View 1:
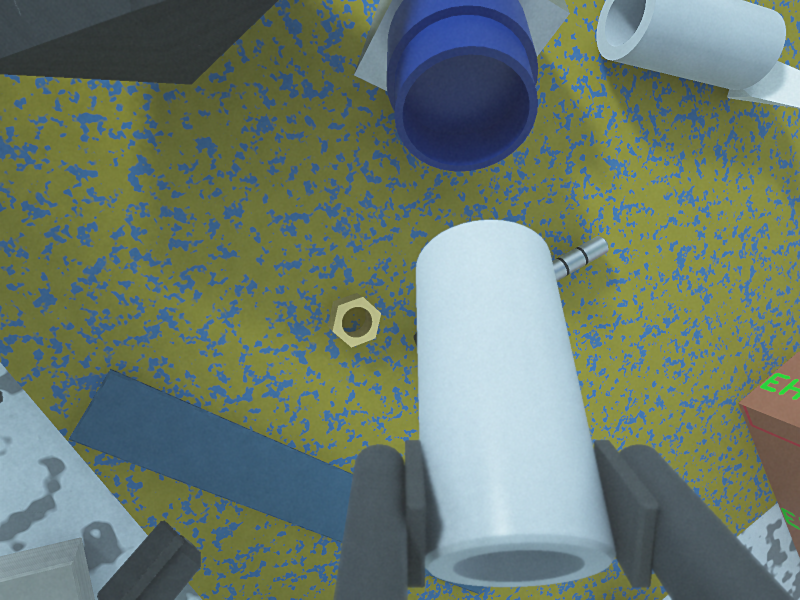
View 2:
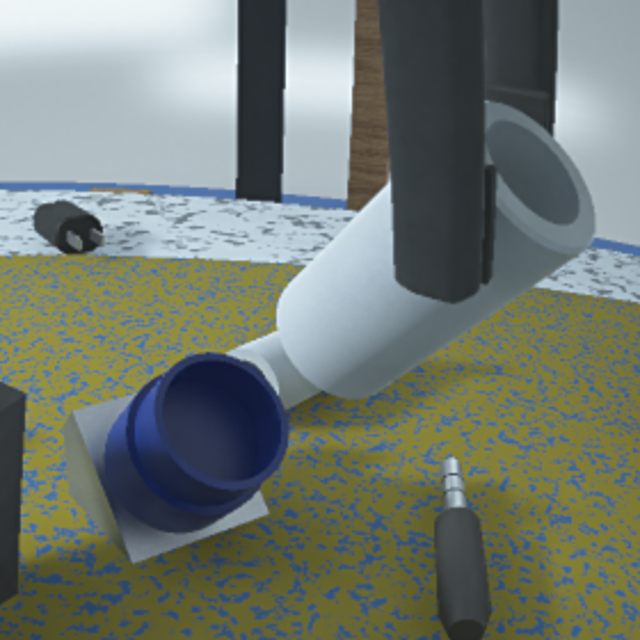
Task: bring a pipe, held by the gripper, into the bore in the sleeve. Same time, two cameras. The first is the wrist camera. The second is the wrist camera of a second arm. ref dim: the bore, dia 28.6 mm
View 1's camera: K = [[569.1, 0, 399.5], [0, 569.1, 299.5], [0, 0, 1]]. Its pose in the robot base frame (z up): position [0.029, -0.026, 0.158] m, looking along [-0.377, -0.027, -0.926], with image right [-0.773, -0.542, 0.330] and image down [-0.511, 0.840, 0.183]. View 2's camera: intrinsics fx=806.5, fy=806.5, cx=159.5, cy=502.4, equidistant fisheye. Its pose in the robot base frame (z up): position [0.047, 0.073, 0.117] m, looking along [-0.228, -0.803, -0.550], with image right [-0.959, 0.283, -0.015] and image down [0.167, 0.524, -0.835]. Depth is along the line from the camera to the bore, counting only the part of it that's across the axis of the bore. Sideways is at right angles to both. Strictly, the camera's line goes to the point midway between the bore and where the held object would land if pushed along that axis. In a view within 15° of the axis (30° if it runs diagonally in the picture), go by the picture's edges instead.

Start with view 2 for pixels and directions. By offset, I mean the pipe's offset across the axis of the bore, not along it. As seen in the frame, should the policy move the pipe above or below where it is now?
Above
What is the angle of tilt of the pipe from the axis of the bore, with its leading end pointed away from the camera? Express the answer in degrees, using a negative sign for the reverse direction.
0
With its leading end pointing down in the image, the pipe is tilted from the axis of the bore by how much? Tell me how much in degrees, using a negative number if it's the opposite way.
0
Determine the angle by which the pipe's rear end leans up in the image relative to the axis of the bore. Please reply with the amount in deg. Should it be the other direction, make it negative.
0
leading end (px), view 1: [482, 268]
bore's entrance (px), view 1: [465, 114]
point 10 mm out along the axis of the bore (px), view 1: [468, 142]
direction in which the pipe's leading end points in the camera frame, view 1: [0.00, -0.79, 0.62]
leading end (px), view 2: [337, 334]
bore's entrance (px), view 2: [223, 419]
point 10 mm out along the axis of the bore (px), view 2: [243, 401]
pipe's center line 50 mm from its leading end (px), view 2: [533, 172]
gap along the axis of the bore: 0.0444 m
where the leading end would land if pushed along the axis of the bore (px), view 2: [231, 425]
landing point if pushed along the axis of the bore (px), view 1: [465, 122]
